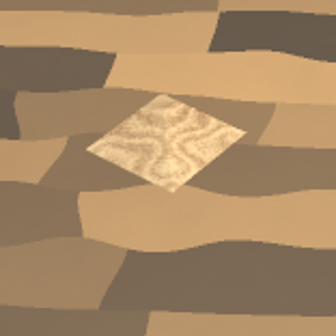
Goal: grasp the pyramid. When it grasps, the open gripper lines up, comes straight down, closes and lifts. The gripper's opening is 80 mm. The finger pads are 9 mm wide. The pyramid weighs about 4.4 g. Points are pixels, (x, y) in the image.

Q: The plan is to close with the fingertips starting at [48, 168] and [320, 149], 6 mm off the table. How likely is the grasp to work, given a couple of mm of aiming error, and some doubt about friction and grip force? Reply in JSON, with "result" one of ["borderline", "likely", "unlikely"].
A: {"result": "unlikely"}
